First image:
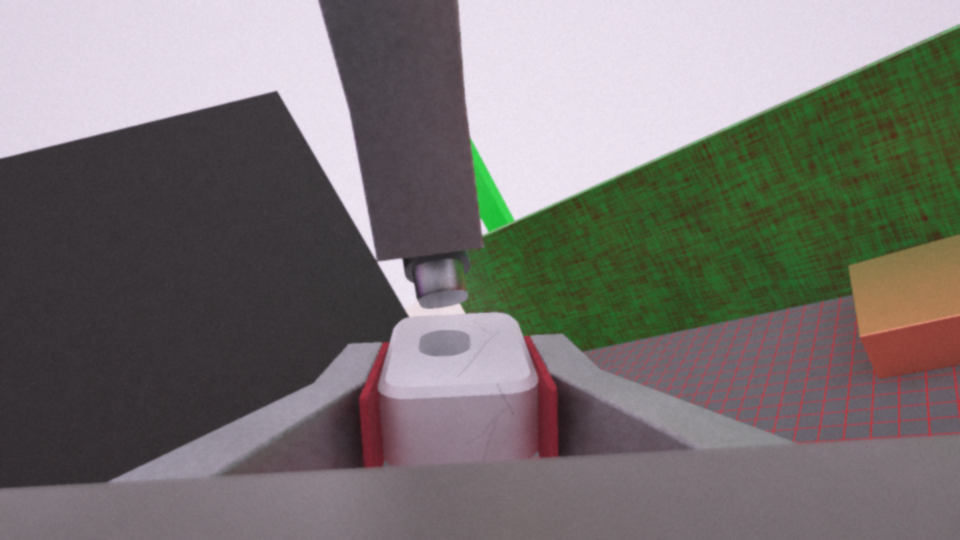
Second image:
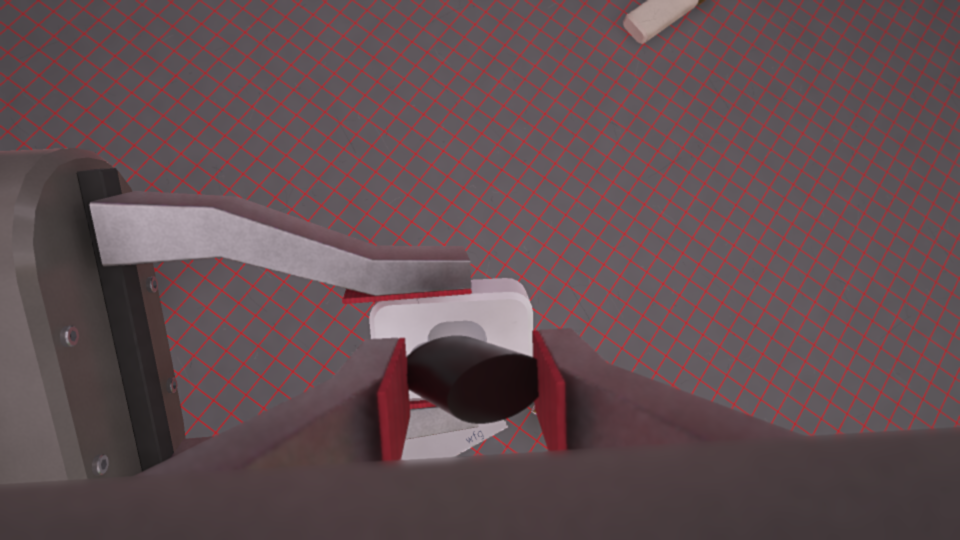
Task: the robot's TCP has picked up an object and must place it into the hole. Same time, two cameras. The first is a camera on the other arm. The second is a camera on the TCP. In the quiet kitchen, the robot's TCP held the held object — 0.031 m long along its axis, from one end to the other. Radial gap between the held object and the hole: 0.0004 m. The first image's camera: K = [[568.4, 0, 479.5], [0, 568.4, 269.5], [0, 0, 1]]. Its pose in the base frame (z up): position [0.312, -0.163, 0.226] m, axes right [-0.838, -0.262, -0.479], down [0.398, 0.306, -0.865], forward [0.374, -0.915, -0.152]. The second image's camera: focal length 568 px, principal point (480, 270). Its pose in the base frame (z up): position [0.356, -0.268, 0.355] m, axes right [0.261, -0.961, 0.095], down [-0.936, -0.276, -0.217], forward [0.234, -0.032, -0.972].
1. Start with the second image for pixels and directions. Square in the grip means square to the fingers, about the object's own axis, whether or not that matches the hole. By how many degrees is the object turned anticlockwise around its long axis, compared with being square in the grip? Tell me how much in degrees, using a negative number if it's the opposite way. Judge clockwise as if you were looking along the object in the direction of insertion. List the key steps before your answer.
Across its leading end, its midline runs from (431, 340) to (435, 378)
Square in the fingers, that would run from (432, 340) to (434, 378)
So it's rolled about 2° anticlockwise
Answer: 2

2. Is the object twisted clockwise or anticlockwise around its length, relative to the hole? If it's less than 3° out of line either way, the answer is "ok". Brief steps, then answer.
Across its leading end, its midline runs from (431, 340) to (435, 378)
Matched to the hole, that would run from (431, 340) to (435, 378)
So it's rolled about 0°
Answer: ok

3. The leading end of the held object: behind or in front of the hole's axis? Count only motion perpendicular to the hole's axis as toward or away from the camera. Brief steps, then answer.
The second image: leading end at (433, 359), hole at (457, 340)
The first image: leading end at (443, 299), hole at (444, 342)
Let g be the gap along the axis, d the offset away from the second image's camera, and s the offset to the right in the second image
s ≈ -6.0 mm
In the second image it looks 4.9 mm out along the axis: 0.37 g + 0.93 d + 0.05 s = 4.9
In the first image it looks 8.8 mm out along the axis: 0.94 g - 0.05 d + 0.35 s = 8.8
Solving: g = 11.6 mm, d = 1.0 mm
Answer: Behind

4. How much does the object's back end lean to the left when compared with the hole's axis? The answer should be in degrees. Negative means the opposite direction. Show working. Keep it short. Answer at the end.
Leading end at (433, 359)
30 mm back along its center line: (496, 386)
If it were straight, that would be at (427, 418)
The difference has a component of 67.2 px to the right
At about 4.77 px/mm, that's 67.2 / 4.77 = 14.1 mm
Its back end leans asin(14.1 / 30) = 28° that way, so its leading end points to the left
Answer: -28

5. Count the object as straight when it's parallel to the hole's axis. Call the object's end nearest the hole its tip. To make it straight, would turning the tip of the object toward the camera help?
Yes

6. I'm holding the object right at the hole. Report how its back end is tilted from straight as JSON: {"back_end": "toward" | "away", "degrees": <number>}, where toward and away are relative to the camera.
{"back_end": "toward", "degrees": 12}

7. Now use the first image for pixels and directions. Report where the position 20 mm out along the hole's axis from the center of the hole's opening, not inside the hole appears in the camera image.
(440, 255)

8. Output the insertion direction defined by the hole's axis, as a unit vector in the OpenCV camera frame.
[0.03, 0.97, 0.24]

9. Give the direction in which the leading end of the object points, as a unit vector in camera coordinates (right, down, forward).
[0.19, 0.95, -0.26]

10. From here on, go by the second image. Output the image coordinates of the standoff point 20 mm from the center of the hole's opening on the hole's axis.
(457, 371)

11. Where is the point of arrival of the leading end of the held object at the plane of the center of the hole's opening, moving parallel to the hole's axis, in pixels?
(435, 342)

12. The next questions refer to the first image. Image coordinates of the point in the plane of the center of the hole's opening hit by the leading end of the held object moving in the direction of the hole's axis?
(445, 352)
